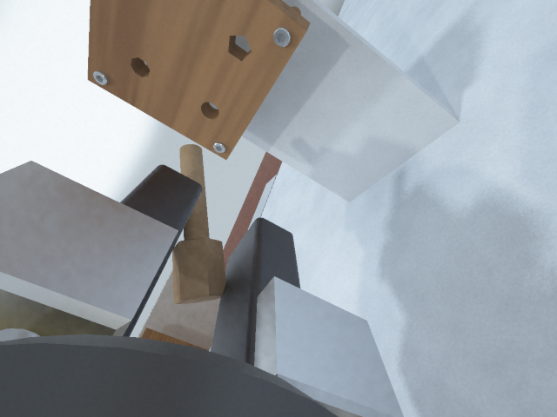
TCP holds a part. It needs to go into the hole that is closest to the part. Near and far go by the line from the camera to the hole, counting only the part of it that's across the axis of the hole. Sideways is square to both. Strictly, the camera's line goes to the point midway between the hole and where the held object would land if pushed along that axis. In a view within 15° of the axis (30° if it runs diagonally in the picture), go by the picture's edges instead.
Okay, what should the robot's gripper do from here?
Tilt the part's tail end 29° left and 3° to the near side, pivoting on its tip. Move the part 2 mm left and 3 mm to the far side. Then push it straight in.
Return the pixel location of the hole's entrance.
(210, 110)
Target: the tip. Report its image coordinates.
(190, 150)
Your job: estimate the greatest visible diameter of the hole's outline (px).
20 px
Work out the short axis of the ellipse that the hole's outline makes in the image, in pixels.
15 px
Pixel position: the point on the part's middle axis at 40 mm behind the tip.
(198, 269)
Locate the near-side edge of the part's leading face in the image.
(195, 144)
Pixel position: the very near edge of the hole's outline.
(214, 104)
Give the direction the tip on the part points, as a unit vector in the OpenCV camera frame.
[-0.17, -0.92, 0.36]
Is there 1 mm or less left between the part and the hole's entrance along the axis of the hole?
no
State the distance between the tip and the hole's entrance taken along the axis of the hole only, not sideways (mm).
27 mm
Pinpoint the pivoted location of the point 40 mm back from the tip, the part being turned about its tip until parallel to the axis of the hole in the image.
(125, 250)
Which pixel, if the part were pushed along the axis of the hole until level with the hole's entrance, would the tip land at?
(217, 109)
